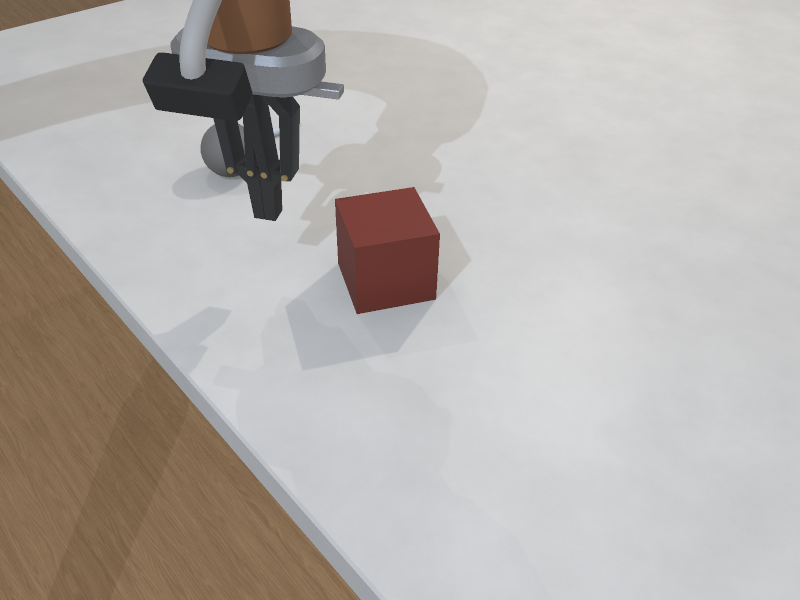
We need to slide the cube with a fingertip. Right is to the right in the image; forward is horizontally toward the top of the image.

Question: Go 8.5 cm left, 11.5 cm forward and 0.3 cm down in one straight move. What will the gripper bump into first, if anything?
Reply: Nothing
